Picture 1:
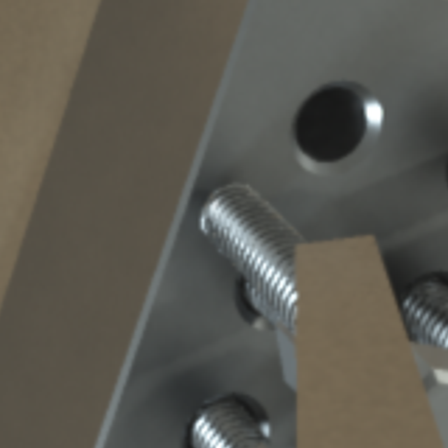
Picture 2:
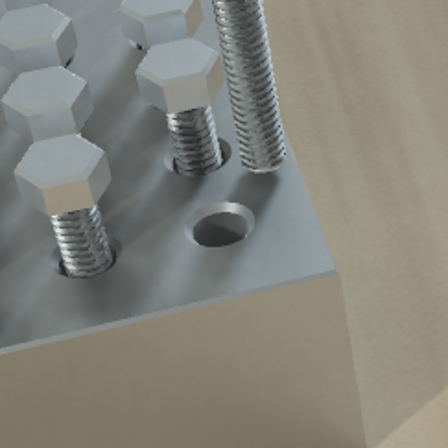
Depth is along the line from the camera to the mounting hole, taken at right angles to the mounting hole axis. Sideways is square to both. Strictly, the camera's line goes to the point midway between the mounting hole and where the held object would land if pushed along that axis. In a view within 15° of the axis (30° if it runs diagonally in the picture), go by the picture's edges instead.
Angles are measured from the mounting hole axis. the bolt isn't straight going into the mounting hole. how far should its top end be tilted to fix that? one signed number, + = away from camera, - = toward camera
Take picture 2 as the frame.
-2°
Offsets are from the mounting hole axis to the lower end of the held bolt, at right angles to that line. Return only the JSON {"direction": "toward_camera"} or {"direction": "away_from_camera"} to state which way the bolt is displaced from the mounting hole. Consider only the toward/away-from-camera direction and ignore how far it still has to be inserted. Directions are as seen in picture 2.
{"direction": "away_from_camera"}
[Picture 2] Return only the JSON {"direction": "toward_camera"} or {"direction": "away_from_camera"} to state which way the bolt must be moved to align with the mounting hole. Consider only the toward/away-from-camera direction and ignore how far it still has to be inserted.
{"direction": "toward_camera"}
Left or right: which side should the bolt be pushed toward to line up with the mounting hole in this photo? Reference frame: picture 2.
left
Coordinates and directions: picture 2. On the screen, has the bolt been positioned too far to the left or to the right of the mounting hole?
It has been positioned too far to the right.
